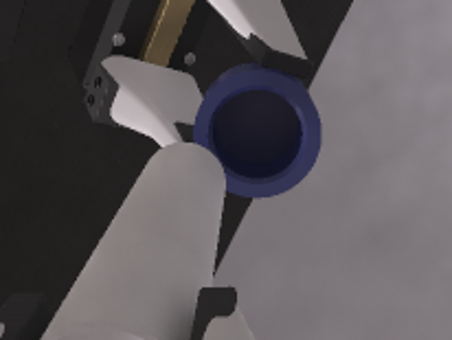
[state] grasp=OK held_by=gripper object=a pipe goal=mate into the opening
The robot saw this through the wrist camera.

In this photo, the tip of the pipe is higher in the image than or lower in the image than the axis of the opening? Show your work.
Tip at (184, 183), opening at (257, 135)
Gap along the axis ≈ 13.9 mm
Pushed straight in, it lands at (188, 172)
Its miss has a component of 36.9 px toward the bottom of the picture
Scale that way ≈ 3.28 px/mm
Offset = 36.9 / 3.28 = 11.2 mm
=> Lower
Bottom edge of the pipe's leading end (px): (185, 222)
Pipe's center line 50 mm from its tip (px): (166, 232)
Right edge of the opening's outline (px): (302, 135)
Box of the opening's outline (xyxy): [212, 90, 302, 179]
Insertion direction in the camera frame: [0.00, -0.30, 0.95]
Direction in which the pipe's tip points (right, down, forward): [0.00, -0.30, 0.95]
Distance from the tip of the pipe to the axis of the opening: 23.8 mm
